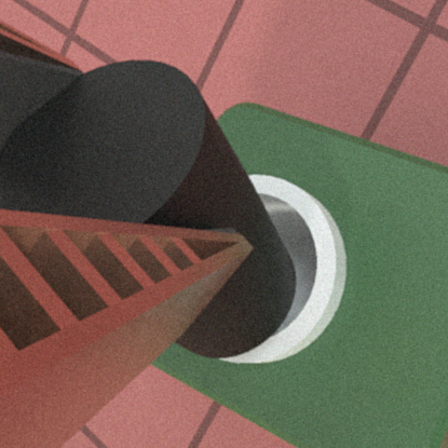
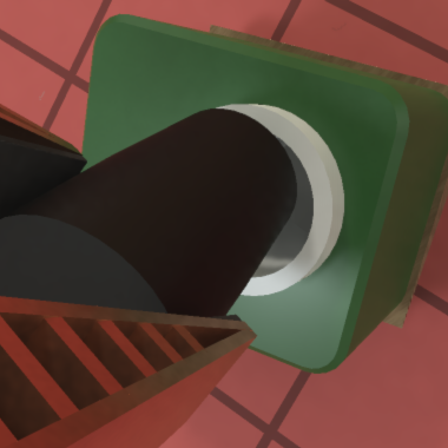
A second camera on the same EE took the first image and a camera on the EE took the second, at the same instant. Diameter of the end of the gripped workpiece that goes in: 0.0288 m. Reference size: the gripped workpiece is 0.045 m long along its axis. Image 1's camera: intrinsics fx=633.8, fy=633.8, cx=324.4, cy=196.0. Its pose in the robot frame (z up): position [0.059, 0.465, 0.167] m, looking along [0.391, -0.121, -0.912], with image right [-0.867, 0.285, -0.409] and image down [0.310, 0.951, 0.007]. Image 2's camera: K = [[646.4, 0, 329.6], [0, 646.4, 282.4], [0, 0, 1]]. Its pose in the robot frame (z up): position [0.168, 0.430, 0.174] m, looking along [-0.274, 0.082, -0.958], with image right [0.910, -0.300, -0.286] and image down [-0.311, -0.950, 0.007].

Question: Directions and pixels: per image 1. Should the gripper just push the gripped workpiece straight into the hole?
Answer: Not yet. Tilt the gripped workpiece's tail end 19 degrees down in the image, pivoting on its tip. Shift the gripped workpiece 5 mm up in the image. Then guide it straight in.
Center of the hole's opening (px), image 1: (246, 266)
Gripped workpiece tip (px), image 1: (230, 290)
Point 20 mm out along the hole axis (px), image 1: (192, 251)
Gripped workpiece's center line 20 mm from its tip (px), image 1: (182, 240)
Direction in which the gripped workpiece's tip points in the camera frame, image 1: [0.26, 0.52, 0.81]
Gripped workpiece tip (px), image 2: (231, 177)
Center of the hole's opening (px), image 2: (242, 203)
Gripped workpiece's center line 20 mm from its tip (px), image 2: (174, 229)
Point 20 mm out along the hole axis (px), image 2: (184, 218)
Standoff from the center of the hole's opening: 4 mm
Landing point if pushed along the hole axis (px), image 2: (242, 175)
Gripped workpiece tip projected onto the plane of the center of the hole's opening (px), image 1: (240, 292)
